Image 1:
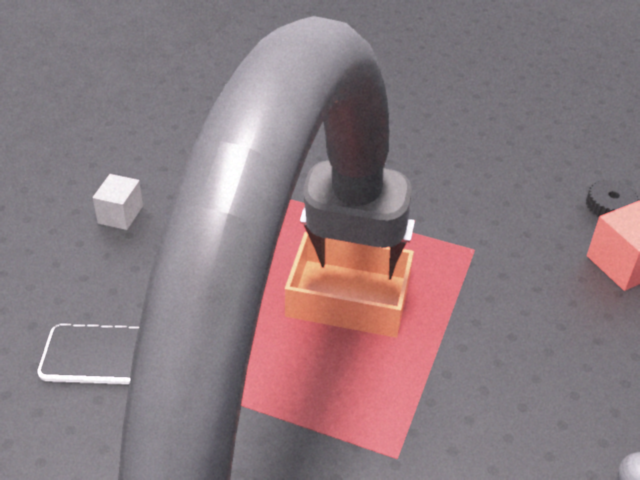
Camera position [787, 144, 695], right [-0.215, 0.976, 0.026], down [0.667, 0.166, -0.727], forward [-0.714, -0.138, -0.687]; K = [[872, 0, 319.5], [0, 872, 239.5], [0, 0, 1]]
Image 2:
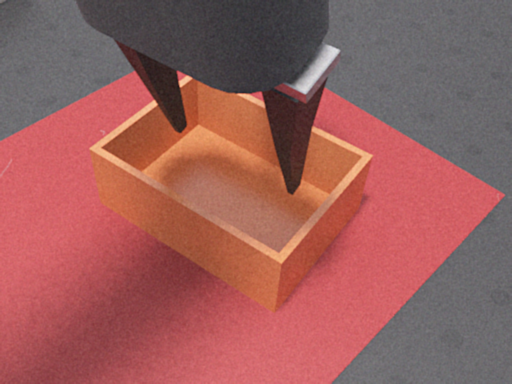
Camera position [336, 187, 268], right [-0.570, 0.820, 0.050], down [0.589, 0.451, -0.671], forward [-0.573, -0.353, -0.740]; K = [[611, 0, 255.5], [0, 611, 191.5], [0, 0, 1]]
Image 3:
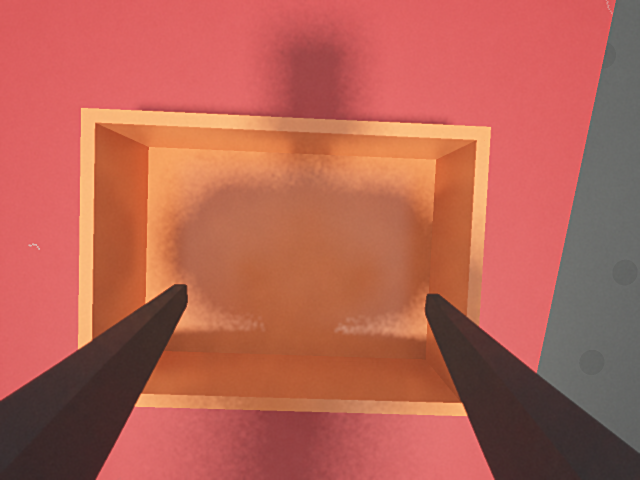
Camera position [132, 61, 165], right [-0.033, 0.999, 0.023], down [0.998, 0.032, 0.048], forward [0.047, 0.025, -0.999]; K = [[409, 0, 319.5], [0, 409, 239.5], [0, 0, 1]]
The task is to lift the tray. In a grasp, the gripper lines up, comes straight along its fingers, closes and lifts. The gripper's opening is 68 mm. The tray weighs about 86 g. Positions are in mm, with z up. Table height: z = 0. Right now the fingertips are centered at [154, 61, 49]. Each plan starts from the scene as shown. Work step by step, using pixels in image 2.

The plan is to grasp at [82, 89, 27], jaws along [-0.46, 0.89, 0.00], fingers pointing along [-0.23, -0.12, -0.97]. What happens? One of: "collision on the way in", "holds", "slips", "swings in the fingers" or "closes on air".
Open fingertips: [287, 130] and [403, 145]
Their height above the table: 27 mm
Way in: a finger hits the tray at [284, 116].
Answer: collision on the way in

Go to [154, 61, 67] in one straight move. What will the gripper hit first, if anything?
Path of the gripper's tip: [235, 158] to [236, 131]
Height above the table: 49 mm to 67 mm
Nothing is in the way.
Answer: Nothing

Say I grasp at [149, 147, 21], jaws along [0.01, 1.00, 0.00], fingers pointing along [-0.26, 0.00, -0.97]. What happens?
Open fingertips: [321, 234] and [442, 303]
Their height above the table: 21 mm
Way in: a finger hits the tray at [314, 215].
Answer: A finger hits the tray on the way in.
